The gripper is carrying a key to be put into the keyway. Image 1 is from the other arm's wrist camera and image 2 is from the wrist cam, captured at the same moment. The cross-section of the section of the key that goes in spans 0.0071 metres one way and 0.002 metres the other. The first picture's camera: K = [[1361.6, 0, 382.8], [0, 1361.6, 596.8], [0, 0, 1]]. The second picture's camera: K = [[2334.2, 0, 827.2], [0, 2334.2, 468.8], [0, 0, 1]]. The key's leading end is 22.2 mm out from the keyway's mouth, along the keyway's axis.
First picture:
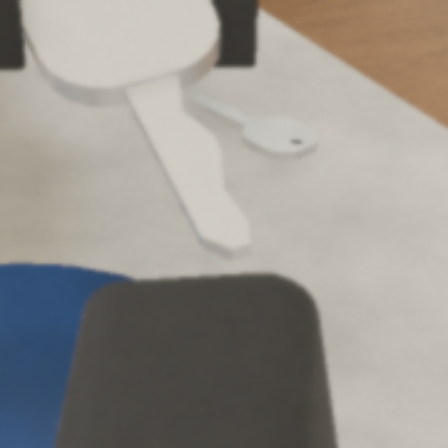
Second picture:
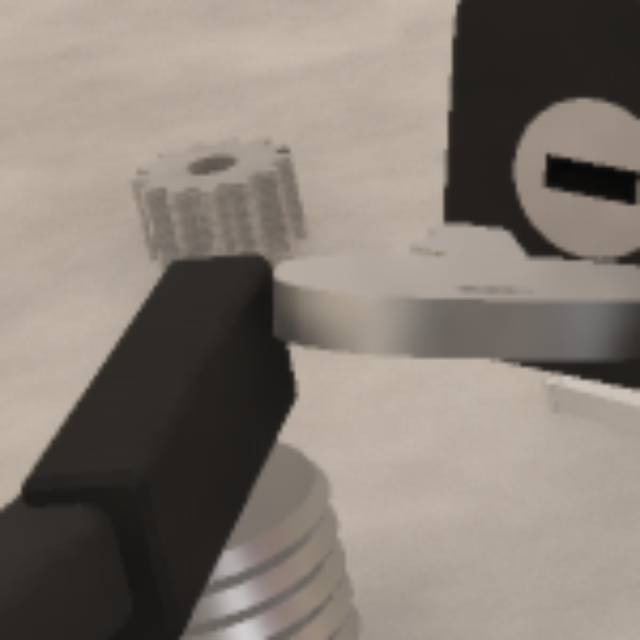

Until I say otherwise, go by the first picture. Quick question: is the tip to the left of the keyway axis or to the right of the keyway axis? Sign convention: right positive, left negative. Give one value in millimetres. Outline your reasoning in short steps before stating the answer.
Tip at (241, 252), keyway at (206, 396)
Gap along the axis ≈ 22.2 mm
Pushed straight in, it lands at (227, 388)
Its miss has a component of 19.6 px right
Scale that way ≈ 9.96 px/mm
Offset = 19.6 / 9.96 = 2.0 mm
Answer: 2.0

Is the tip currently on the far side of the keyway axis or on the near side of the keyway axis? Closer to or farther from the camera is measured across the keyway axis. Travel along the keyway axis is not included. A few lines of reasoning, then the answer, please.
The first picture: tip at (241, 252), keyway at (206, 396)
The second picture: tip at (454, 238), keyway at (591, 179)
Let g be the gap along the axis, d the offset away from the first picture's camera, and s the offset to the right in the first picture
s ≈ 2.0 mm
In the first picture it looks 16.2 mm out along the axis: 0.68 g - 0.73 d + 0.01 s = 16.2
In the second picture it looks 10.3 mm out along the axis: 0.42 g + 0.44 d + 0.79 s = 10.3
Solving: g = 22.3 mm, d = -1.4 mm
Answer: near side

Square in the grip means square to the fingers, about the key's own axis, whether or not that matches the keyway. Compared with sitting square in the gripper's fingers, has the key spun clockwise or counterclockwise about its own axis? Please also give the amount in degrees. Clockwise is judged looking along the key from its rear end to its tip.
7° clockwise

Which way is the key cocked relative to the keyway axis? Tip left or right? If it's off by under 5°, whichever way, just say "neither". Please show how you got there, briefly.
Tip at (241, 252)
30 mm back along its center line: (146, 74)
If it were straight, that would be at (257, 104)
The difference has a component of 112.3 px left
At about 8.28 px/mm, that's 112.3 / 8.28 = 13.6 mm
Its rear end leans asin(13.6 / 30) = 27° that way, so its tip points right
Answer: right

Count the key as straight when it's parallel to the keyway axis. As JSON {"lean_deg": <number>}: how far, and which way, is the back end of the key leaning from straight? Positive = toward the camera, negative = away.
{"lean_deg": 8}

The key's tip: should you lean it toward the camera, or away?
toward
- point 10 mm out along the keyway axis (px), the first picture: (214, 331)
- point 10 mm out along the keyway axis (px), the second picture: (546, 212)
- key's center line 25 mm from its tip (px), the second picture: (472, 276)
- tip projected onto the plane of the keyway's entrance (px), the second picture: (565, 164)

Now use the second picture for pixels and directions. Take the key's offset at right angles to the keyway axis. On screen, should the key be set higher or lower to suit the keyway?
lower

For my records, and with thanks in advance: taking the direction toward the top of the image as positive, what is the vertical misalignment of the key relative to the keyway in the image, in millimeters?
+1.1 mm
